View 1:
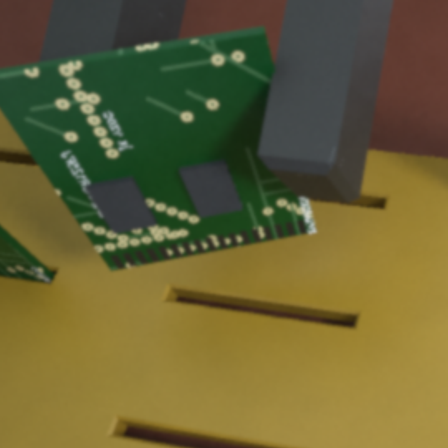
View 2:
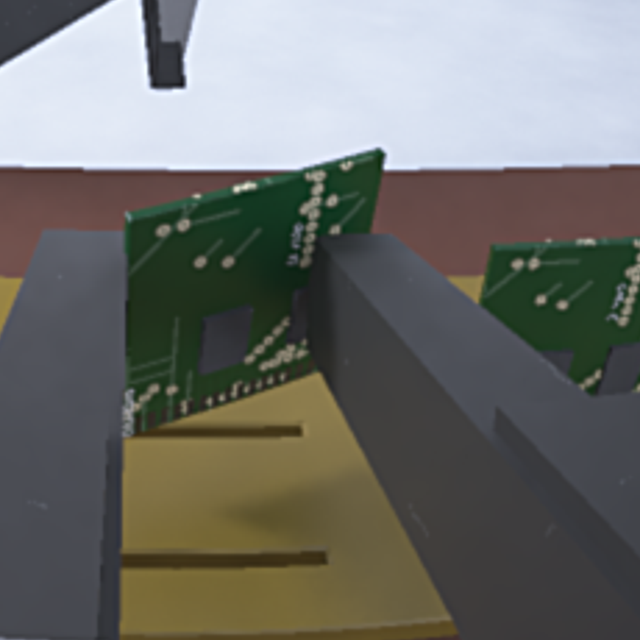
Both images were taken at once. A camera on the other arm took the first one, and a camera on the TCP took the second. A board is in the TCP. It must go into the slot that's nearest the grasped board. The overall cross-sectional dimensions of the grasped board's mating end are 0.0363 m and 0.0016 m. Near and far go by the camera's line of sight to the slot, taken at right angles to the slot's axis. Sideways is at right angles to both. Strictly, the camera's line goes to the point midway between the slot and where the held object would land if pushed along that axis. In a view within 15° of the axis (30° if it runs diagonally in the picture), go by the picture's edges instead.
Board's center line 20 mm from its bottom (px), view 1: [177, 165]
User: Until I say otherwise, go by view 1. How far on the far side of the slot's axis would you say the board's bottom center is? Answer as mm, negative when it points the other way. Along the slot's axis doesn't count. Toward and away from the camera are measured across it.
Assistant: 8.1
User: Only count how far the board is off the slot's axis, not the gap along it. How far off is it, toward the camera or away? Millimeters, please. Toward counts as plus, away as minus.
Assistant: -8.1 mm
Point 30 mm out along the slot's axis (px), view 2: [195, 275]
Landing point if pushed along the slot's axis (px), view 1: [234, 279]
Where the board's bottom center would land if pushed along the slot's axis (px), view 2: [229, 451]
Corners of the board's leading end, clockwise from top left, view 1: [111, 265], [315, 226], [316, 232], [111, 272]
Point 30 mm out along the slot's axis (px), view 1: [204, 215]
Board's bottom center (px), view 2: [235, 397]
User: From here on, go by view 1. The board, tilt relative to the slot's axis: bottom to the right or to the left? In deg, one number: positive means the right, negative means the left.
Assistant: -5
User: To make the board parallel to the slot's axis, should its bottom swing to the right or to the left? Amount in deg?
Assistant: 5° right
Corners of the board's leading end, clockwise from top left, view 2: [118, 430], [336, 358], [341, 365], [123, 438]
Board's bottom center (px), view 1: [215, 248]
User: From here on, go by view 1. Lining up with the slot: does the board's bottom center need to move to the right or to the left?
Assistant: Right
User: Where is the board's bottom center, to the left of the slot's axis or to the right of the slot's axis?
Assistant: Left
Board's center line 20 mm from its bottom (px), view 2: [248, 300]
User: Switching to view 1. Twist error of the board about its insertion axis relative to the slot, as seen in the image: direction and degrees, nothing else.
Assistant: counterclockwise 24°
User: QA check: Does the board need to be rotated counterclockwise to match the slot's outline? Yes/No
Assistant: No
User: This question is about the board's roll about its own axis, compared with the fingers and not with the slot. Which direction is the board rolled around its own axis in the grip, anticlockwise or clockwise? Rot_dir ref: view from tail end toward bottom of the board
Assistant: Anticlockwise
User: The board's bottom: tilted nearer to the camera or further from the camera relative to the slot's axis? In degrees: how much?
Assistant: 6° nearer
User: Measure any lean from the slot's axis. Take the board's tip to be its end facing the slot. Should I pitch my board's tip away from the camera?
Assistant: Yes.
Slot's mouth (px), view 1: [259, 306]
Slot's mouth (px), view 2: [185, 430]
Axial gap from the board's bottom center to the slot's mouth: 11.1 mm
